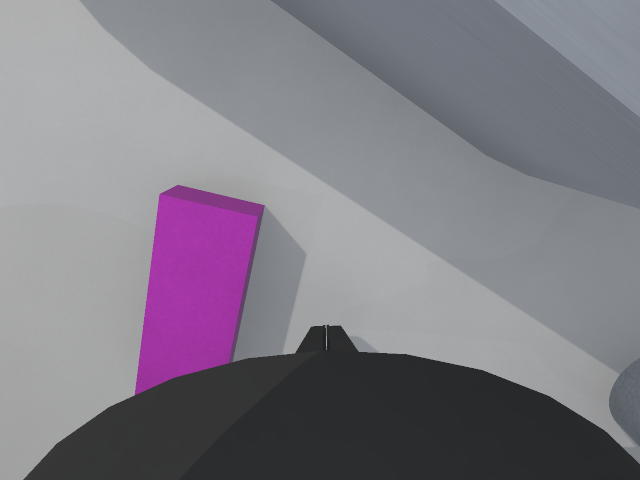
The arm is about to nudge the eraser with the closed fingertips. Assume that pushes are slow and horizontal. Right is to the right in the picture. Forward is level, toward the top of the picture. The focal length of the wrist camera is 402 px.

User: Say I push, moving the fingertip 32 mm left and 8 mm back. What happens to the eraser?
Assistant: It slides, and turns clockwise by about 20° (seen from above).

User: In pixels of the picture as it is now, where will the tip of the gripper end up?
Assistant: (206, 358)

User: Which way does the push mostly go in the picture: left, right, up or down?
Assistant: left

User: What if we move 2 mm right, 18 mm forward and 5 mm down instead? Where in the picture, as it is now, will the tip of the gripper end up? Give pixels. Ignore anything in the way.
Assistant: (334, 262)

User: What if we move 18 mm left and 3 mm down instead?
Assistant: (260, 326)
